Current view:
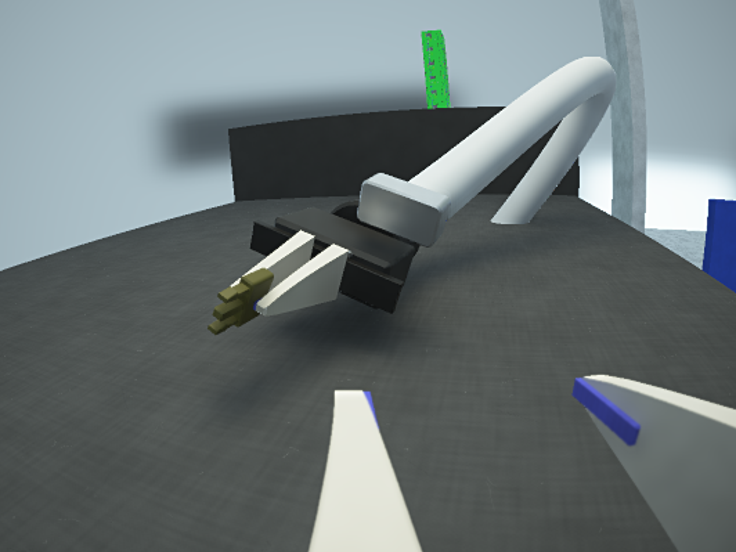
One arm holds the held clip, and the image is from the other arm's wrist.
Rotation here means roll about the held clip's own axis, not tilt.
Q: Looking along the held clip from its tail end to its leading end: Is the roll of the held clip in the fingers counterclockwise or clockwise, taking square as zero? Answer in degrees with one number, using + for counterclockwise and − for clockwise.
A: 11
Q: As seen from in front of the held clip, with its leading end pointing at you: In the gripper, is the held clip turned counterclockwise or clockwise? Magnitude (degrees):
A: 11° clockwise
